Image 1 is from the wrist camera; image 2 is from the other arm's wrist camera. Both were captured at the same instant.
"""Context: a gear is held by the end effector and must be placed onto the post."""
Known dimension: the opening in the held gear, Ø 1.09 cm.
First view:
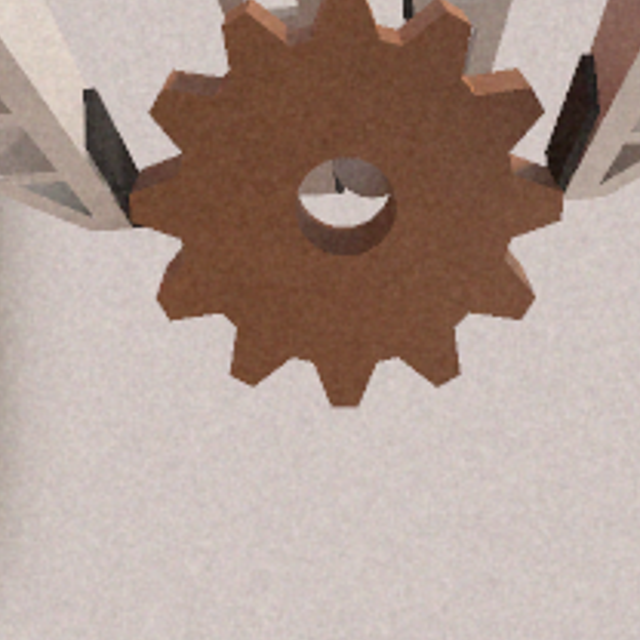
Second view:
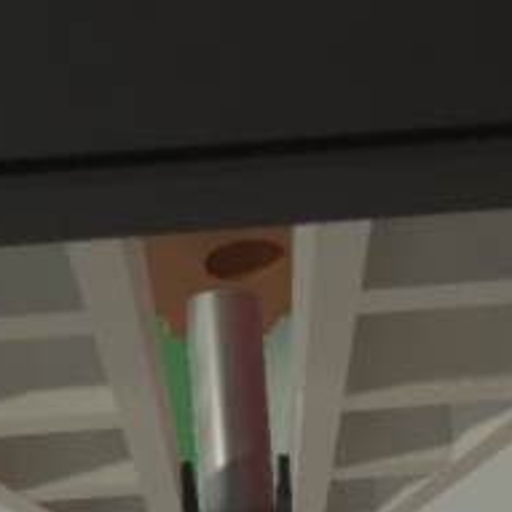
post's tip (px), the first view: [372, 158]
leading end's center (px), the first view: [344, 180]
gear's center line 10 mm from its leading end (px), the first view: [345, 203]
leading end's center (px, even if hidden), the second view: [245, 260]
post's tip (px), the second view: [223, 302]
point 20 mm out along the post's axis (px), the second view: [212, 148]
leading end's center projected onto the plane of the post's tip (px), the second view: [249, 305]
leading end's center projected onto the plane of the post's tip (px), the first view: [345, 175]
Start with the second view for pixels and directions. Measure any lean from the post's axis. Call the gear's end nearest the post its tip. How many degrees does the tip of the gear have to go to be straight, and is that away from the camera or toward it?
7°, away from the camera
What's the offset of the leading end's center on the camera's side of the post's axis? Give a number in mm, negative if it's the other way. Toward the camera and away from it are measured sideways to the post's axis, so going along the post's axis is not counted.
-1.8
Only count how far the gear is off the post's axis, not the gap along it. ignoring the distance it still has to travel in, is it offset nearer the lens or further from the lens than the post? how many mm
further from the lens, 1.8 mm
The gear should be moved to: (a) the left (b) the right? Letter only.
a
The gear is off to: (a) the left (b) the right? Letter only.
b
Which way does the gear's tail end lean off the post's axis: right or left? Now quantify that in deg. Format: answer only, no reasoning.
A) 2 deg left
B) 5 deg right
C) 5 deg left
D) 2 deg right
A
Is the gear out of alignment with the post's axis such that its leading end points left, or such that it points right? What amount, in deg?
right, 2 deg
